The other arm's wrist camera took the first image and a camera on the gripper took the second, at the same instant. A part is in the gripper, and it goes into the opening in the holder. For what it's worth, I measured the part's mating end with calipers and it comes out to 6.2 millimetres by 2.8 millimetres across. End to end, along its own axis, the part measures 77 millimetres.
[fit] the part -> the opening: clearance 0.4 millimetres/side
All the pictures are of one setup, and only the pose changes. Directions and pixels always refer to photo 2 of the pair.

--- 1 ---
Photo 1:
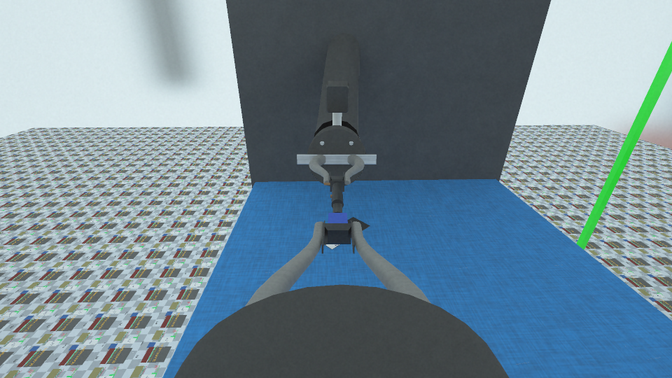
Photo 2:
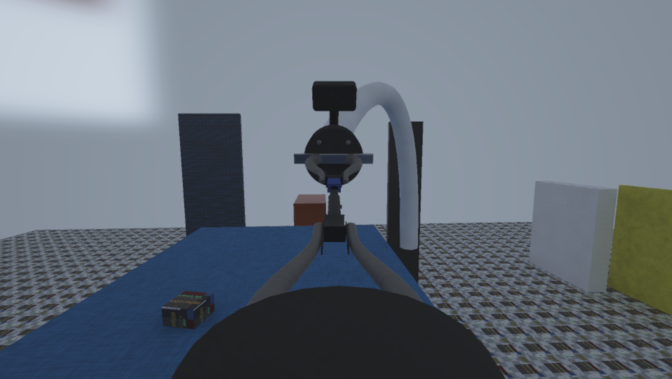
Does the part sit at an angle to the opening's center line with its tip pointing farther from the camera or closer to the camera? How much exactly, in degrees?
0 degrees
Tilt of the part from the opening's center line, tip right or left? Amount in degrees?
0 degrees
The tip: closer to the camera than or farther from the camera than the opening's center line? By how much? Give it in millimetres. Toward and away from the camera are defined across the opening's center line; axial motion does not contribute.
0 mm
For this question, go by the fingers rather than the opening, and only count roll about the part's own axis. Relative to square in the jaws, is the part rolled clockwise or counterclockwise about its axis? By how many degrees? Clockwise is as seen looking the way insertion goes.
0 degrees
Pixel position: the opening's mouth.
(334, 188)
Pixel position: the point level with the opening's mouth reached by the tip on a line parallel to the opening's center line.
(334, 188)

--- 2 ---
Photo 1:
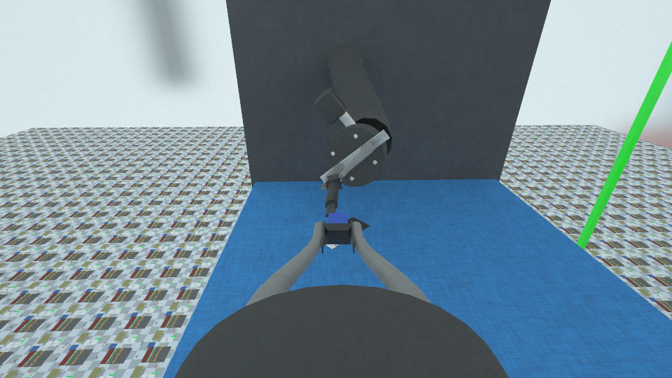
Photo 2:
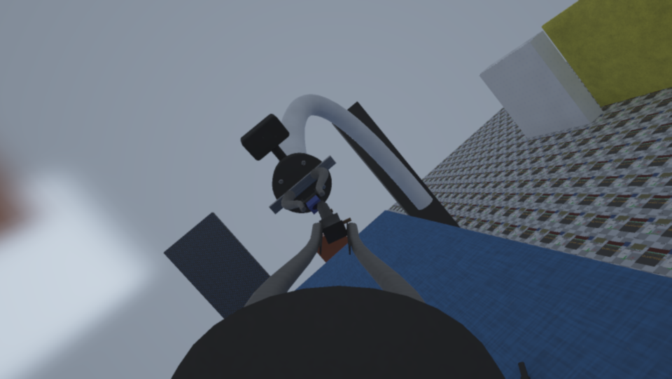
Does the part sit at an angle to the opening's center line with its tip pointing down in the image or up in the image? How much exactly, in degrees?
0 degrees
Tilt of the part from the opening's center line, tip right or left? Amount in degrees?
right, 2 degrees
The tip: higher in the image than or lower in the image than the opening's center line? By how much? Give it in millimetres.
higher, 4 mm
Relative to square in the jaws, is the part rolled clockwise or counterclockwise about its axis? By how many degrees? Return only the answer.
counterclockwise, 23 degrees
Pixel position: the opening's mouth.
(316, 206)
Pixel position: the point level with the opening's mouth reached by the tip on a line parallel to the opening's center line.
(319, 202)

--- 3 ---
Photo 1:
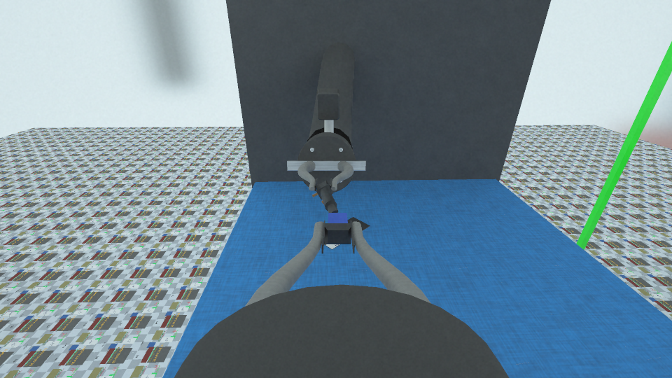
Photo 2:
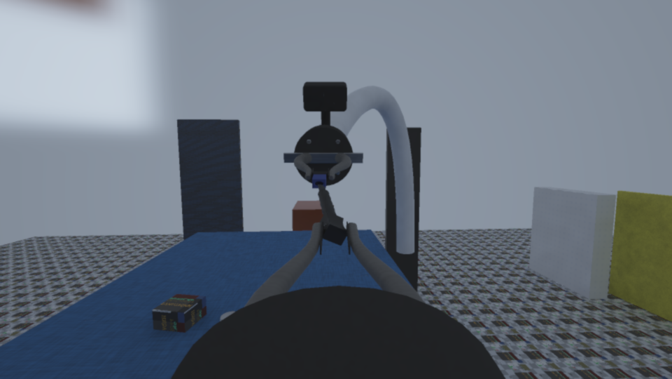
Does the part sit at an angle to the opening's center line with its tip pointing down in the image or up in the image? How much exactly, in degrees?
up, 5 degrees
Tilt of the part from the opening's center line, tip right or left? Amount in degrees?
left, 8 degrees
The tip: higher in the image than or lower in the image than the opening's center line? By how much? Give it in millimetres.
0 mm
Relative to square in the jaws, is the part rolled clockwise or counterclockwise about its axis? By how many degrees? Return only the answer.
clockwise, 28 degrees
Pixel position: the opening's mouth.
(319, 183)
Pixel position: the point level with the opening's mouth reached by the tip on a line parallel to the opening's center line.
(321, 183)

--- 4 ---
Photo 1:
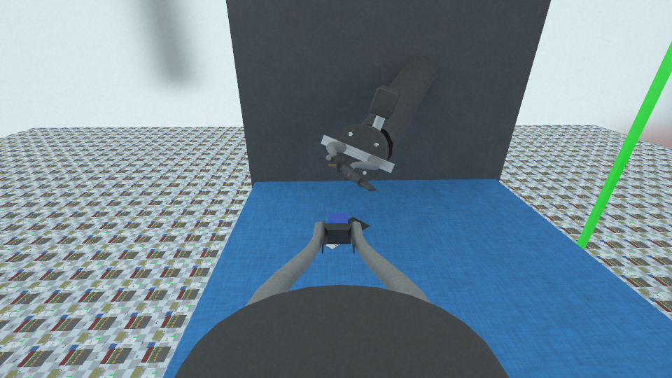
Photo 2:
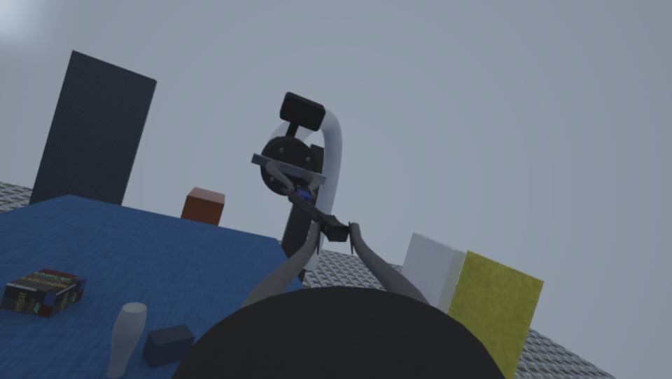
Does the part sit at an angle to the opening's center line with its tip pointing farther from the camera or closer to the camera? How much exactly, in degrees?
closer, 9 degrees
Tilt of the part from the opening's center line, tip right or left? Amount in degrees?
left, 15 degrees
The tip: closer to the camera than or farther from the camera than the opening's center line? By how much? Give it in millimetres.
closer, 23 mm
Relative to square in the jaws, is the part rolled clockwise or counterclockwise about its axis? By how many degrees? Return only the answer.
clockwise, 19 degrees
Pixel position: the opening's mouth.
(304, 200)
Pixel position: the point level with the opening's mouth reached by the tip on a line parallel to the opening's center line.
(281, 181)

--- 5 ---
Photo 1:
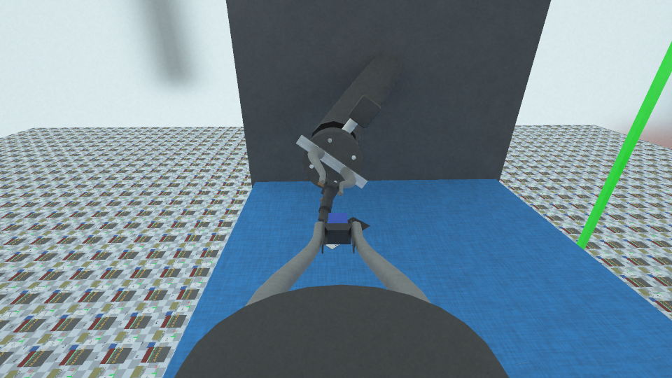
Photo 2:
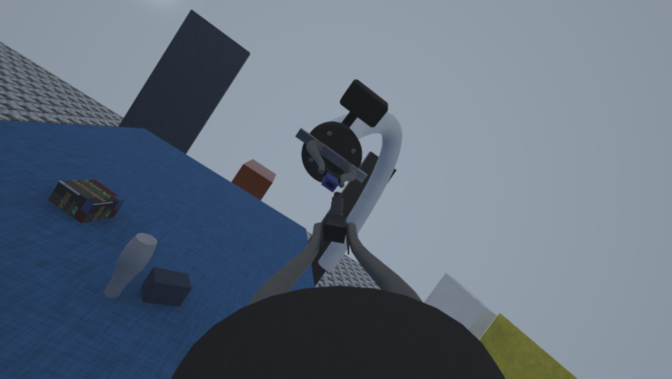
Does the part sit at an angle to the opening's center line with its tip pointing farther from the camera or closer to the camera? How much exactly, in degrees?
farther, 2 degrees
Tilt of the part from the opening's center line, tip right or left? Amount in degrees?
right, 2 degrees
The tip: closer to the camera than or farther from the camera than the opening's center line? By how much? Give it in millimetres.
farther, 7 mm
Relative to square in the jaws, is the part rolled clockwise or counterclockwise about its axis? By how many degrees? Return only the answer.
clockwise, 10 degrees
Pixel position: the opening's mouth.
(329, 184)
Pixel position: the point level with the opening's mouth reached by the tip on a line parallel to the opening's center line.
(338, 193)
